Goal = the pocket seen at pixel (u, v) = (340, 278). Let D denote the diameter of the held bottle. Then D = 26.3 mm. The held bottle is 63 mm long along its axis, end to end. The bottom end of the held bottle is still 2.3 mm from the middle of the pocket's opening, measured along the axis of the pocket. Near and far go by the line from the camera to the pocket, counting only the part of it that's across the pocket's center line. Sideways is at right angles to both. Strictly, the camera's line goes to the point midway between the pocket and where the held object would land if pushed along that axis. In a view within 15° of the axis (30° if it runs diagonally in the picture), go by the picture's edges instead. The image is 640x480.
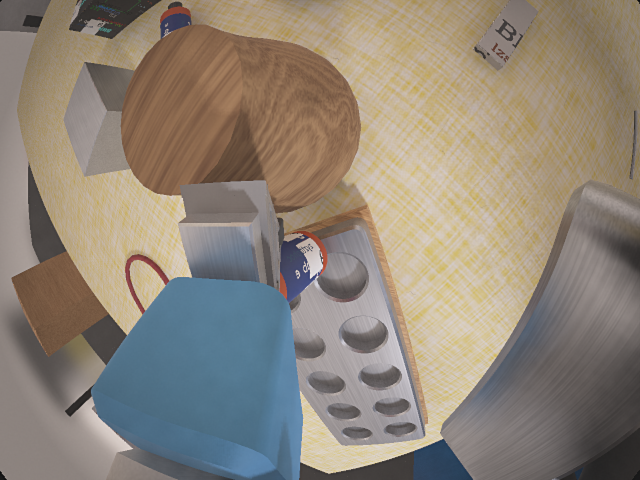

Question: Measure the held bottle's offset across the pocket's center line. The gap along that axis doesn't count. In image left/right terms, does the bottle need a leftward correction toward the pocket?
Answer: No

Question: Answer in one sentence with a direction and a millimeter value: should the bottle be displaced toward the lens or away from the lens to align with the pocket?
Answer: It should be displaced 4 mm away from the lens.

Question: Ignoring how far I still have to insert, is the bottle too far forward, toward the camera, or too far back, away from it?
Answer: It's too far forward.

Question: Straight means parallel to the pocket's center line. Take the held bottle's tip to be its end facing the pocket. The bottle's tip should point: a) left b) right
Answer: a

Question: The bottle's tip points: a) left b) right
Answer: b

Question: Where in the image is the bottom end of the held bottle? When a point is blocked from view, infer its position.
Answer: (305, 254)

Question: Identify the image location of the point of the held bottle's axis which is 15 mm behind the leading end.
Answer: (291, 263)

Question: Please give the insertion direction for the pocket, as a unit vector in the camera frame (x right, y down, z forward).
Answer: [0.23, -0.30, 0.93]

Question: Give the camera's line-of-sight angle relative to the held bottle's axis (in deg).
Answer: 32°

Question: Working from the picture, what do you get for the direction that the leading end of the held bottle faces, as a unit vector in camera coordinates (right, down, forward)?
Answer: [0.40, -0.23, 0.89]

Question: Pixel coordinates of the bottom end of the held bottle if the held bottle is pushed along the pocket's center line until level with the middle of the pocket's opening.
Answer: (306, 252)

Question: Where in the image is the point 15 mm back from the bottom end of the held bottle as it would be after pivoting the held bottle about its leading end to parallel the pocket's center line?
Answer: (296, 266)
